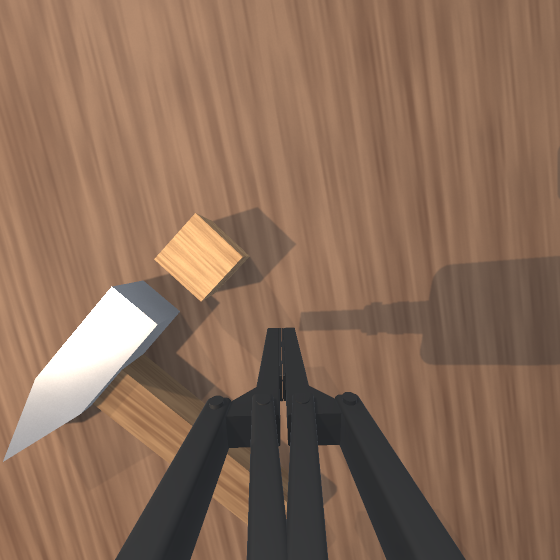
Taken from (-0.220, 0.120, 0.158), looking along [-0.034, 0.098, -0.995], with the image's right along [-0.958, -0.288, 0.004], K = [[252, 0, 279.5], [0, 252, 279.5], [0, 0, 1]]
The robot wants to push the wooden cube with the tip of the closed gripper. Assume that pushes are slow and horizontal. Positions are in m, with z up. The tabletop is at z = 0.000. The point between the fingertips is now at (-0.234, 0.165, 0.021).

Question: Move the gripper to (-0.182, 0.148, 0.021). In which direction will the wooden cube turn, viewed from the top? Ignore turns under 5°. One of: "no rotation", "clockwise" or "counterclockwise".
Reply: clockwise
